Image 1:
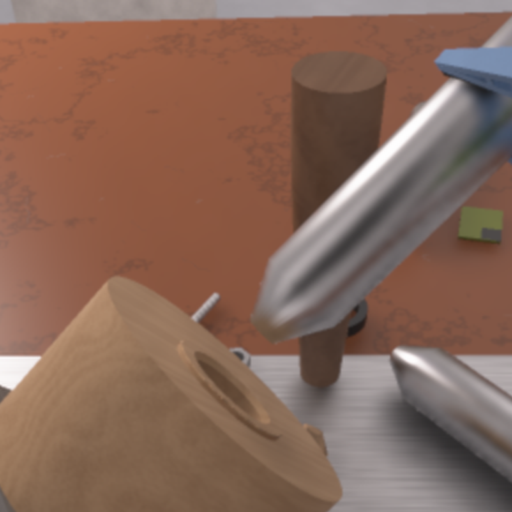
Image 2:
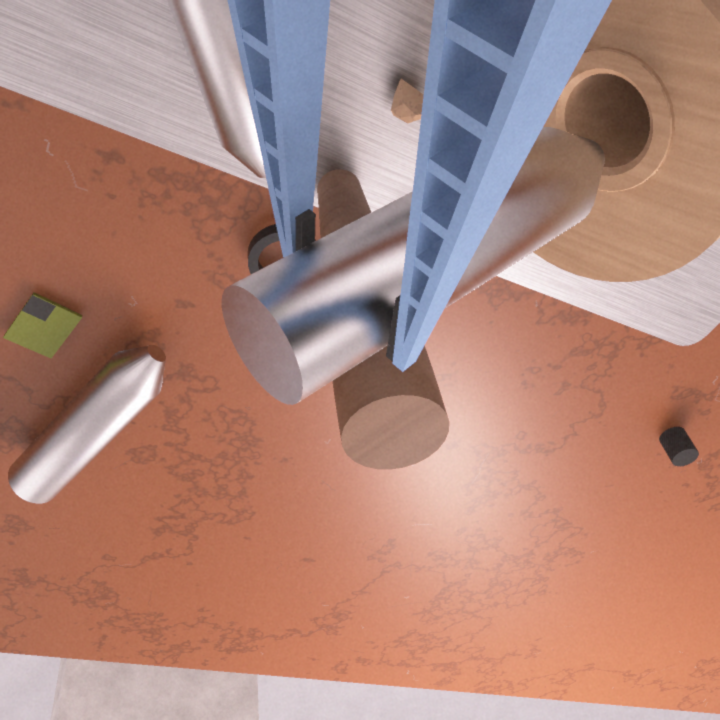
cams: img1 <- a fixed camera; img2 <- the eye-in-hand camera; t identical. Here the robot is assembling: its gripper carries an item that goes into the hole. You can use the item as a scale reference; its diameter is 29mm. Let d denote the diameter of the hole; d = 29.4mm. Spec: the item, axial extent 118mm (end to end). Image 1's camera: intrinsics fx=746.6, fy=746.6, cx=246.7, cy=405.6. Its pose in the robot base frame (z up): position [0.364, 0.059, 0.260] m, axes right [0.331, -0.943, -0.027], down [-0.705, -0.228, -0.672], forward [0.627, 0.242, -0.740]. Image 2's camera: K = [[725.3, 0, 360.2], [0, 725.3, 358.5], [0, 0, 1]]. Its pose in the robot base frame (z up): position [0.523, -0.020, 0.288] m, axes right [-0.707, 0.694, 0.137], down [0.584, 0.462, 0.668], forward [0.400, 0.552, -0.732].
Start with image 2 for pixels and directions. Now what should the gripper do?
Swing the item's tail end 2° down in the image and 2° towards the camera, pivoting on its tip. Shift the item 6 mm up in the image and 5 mm away from the camera. Then push it straight in.
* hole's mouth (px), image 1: [232, 387]
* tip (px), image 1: [261, 331]
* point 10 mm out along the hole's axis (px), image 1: [253, 365]
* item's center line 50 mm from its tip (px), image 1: [380, 215]
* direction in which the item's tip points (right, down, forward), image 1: [-0.71, 0.68, 0.16]
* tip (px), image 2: [589, 157]
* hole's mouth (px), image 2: [602, 124]
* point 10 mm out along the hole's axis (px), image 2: [584, 135]
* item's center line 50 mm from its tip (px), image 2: [473, 223]
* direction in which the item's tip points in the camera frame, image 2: [0.75, -0.48, 0.47]
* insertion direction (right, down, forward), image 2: [0.71, -0.50, 0.50]
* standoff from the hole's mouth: 20 mm
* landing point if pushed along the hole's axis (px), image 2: [625, 132]
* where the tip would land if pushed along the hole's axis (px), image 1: [217, 377]

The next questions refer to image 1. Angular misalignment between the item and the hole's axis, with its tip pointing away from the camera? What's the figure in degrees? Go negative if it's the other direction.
-2

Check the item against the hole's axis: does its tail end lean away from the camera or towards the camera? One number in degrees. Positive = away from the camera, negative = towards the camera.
2

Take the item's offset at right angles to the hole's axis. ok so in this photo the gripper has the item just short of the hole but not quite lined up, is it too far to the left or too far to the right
too far to the left

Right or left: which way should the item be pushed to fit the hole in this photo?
It should be pushed to the right.
